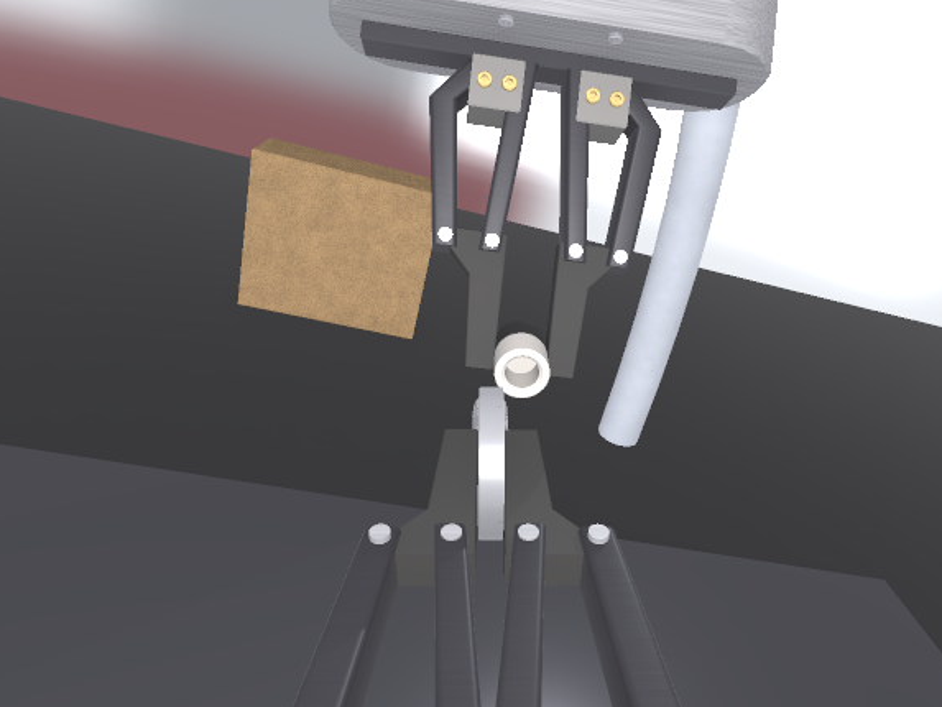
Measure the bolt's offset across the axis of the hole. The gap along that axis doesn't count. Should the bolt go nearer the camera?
Yes
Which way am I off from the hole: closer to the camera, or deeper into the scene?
Deeper into the scene.
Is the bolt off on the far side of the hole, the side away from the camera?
Yes
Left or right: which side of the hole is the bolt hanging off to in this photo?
left
